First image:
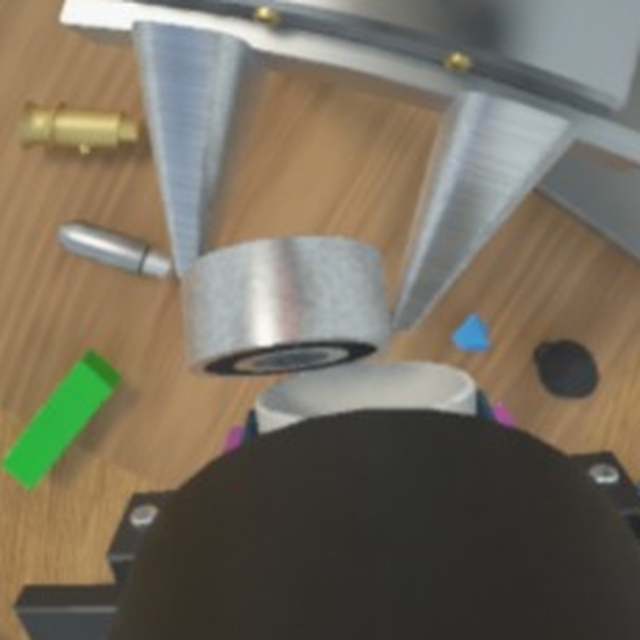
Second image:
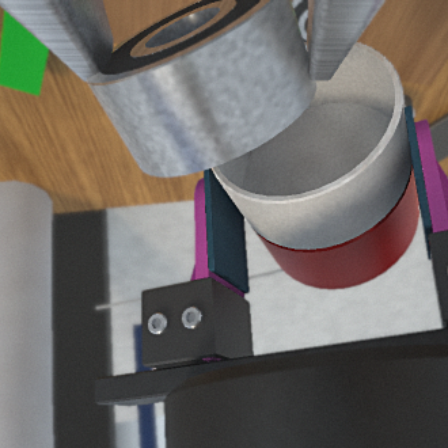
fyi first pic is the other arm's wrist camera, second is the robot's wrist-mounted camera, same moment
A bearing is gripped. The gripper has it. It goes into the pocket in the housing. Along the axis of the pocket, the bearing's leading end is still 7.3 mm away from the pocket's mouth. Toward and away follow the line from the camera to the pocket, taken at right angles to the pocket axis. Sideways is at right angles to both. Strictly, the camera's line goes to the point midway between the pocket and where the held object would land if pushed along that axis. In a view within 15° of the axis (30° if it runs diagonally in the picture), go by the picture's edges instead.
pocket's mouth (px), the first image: (364, 386)
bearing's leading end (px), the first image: (291, 360)
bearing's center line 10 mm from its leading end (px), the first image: (285, 309)
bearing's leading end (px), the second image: (224, 119)
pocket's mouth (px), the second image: (298, 115)
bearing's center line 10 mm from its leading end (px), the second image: (202, 70)
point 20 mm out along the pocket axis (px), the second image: (264, 32)
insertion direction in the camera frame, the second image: [0.32, 0.37, 0.87]
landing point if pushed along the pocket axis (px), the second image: (238, 144)
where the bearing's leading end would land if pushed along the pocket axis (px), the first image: (295, 397)
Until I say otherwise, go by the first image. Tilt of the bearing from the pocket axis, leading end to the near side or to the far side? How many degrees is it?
near side, 21 deg
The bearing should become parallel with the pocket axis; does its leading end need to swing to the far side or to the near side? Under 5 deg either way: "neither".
far side
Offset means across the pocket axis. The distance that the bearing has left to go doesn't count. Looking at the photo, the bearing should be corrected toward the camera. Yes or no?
No
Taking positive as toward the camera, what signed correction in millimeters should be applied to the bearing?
-2.7 mm
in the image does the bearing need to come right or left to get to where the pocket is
right
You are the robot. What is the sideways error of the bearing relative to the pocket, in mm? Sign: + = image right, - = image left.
-13.7 mm
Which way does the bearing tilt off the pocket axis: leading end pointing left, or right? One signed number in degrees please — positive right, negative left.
1
